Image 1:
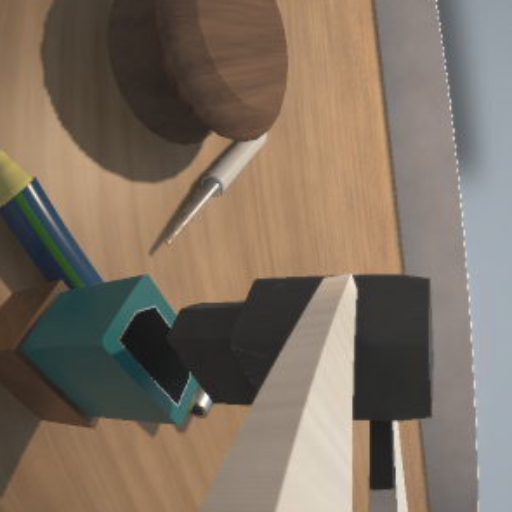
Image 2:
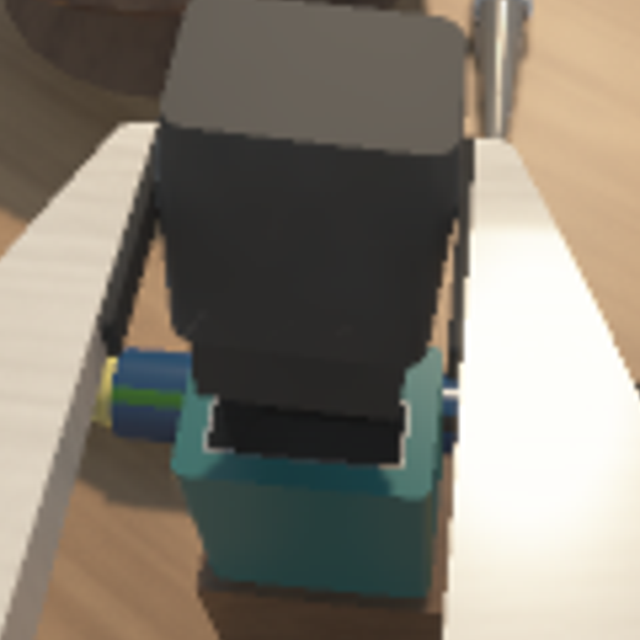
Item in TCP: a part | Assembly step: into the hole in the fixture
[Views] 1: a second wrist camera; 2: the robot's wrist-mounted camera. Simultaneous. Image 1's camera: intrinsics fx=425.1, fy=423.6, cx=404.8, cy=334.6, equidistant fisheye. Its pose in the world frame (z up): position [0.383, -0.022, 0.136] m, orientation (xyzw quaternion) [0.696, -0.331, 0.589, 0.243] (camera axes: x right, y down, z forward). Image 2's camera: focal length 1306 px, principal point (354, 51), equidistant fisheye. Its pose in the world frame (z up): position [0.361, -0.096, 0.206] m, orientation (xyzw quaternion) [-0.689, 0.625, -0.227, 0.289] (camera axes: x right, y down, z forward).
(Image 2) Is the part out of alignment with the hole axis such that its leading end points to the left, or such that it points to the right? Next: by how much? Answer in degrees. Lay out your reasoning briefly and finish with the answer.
Leading end at (302, 362)
30 mm back along its center line: (310, 199)
If it were straight, that would be at (276, 203)
The difference has a component of 34.3 px to the right
At about 10.79 px/mm, that's 34.3 / 10.79 = 3.2 mm
Its rear end leans asin(3.2 / 30) = 6° that way, so its leading end points to the left
Final answer: Left, 6°
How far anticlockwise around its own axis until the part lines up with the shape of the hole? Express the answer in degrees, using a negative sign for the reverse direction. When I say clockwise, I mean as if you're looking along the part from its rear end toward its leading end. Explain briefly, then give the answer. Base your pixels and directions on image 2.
Across its leading end, its midline runs from (203, 350) to (402, 373)
Matched to the hole, that would run from (204, 348) to (402, 375)
So it's rolled about 1° anticlockwise
Final answer: -1
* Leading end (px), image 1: (199, 350)
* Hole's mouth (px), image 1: (161, 352)
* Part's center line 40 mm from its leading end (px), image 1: (389, 351)
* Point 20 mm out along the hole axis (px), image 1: (232, 349)
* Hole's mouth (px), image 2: (309, 410)
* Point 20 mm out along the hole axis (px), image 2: (295, 324)
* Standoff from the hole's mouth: 11.4 mm
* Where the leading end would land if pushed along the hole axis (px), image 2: (310, 409)
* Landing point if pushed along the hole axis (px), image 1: (162, 351)
